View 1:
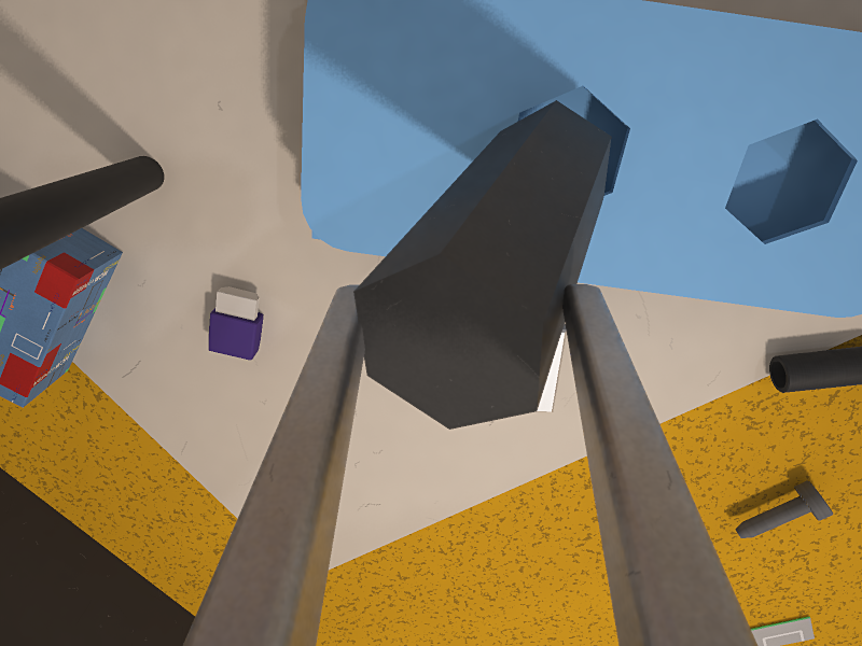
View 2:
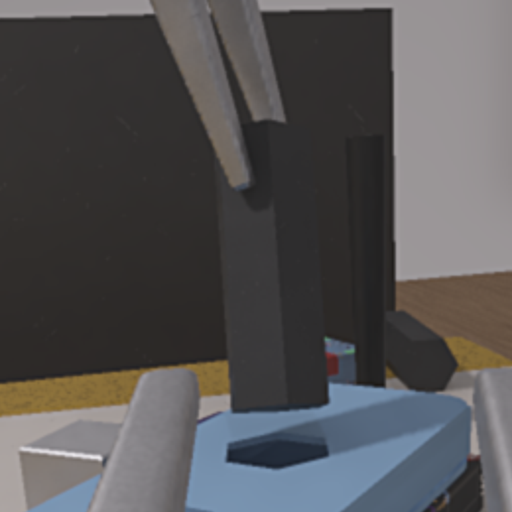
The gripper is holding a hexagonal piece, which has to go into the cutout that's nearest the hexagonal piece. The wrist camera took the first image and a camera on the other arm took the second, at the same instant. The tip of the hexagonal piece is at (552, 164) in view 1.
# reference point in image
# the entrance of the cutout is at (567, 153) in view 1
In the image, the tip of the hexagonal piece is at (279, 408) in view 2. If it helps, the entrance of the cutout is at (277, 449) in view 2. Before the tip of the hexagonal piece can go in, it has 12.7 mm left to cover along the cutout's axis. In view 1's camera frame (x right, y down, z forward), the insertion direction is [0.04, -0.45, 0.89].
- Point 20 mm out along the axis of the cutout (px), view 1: (579, 165)
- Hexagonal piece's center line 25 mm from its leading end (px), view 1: (534, 196)
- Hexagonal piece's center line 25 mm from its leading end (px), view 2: (274, 337)
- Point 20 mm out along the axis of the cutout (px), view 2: (274, 393)
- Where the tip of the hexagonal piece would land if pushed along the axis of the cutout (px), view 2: (281, 443)
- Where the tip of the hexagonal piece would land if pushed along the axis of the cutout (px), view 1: (545, 157)
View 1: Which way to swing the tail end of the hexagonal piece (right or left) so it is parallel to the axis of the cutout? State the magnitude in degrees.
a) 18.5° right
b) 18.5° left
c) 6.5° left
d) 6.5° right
a
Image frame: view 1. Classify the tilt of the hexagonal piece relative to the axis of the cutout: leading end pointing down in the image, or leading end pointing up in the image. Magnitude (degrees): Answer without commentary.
8.8° up
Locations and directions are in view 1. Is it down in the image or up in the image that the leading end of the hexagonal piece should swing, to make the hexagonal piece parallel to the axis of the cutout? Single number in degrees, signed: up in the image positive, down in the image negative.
-8.8
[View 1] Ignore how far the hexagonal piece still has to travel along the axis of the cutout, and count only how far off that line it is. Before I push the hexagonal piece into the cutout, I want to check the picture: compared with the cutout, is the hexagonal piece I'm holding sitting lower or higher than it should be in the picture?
lower
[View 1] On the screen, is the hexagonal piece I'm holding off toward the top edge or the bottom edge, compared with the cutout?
bottom
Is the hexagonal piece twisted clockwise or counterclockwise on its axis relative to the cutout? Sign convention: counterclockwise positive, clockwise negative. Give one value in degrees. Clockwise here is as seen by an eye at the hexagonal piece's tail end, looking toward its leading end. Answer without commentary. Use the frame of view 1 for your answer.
+8.9
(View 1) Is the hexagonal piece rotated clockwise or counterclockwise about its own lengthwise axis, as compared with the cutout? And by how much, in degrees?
8.9° counterclockwise
